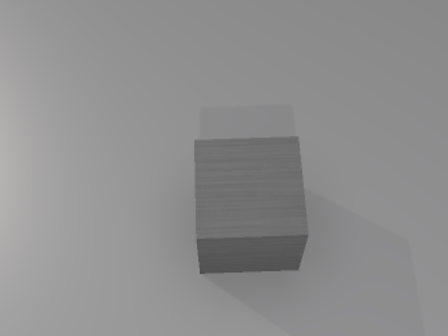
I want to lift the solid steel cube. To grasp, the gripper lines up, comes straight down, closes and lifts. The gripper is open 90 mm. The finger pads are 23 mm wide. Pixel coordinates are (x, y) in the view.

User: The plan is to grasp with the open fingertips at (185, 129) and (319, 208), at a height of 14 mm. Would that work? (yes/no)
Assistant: no
